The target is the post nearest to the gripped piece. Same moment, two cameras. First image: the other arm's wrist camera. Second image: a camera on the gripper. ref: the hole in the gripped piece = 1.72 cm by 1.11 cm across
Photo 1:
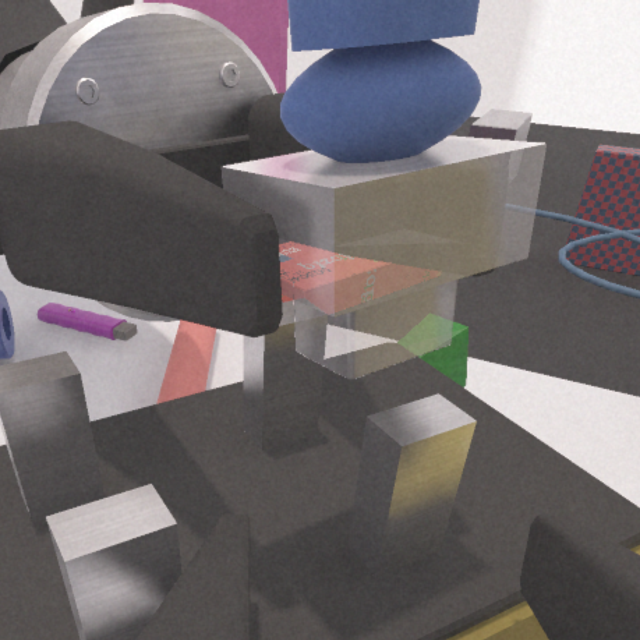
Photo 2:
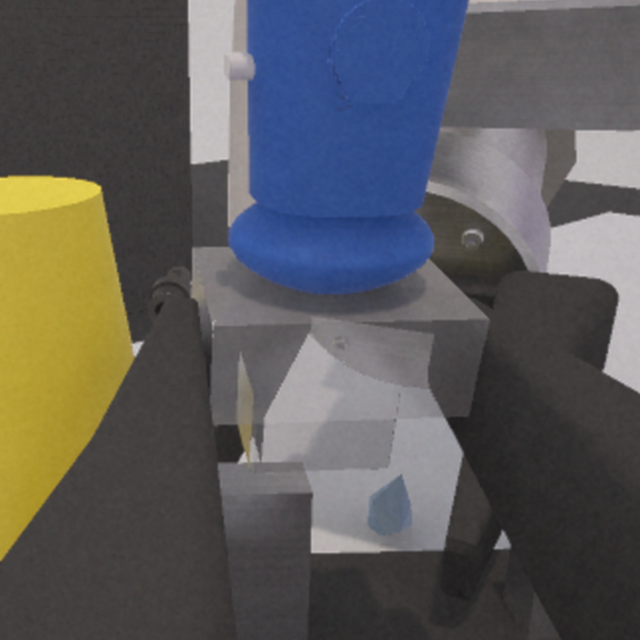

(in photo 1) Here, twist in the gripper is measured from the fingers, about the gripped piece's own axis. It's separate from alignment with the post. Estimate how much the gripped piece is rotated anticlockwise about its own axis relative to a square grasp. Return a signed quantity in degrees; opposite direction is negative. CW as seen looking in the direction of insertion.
+3

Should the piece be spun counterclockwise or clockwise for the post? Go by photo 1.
Clockwise

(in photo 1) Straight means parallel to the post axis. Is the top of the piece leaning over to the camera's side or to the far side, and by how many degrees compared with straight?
To the far side, 4 degrees.

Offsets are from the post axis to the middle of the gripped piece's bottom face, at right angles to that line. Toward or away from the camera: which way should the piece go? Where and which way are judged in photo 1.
Toward the camera

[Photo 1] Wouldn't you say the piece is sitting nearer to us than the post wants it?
No

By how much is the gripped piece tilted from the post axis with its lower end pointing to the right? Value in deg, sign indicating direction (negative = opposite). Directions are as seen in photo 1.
+6

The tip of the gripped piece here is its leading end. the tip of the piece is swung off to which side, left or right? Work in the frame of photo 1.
right

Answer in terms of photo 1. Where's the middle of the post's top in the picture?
[421, 418]

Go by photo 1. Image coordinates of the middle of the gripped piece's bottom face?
[372, 348]

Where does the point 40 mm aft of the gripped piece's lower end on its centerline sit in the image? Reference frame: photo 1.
[381, 51]

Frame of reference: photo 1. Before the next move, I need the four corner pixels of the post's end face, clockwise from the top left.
[366, 416], [438, 393], [476, 421], [402, 446]

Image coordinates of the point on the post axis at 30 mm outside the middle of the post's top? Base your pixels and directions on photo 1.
[459, 239]

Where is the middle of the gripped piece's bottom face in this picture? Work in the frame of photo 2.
[308, 441]

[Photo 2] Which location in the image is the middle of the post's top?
[261, 477]

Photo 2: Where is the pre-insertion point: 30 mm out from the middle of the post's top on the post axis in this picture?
[263, 314]

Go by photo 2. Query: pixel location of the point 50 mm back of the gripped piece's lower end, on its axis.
[340, 126]

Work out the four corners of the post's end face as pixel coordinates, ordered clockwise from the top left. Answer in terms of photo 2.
[213, 463], [302, 461], [312, 492], [217, 494]

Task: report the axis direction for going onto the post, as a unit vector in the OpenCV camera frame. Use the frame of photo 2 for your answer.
[0.03, 0.95, 0.30]

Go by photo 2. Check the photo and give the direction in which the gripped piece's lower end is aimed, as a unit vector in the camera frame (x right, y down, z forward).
[0.00, 0.91, 0.42]

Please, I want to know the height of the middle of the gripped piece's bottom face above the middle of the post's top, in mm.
11.2 mm

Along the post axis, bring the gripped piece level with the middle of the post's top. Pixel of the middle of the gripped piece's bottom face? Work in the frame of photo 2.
[306, 502]

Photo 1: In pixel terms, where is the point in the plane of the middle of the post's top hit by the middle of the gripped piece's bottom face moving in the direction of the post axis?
[364, 406]

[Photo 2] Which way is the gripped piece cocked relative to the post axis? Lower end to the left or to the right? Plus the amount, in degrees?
left, 3 deg

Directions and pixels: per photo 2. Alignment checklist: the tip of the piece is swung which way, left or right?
left
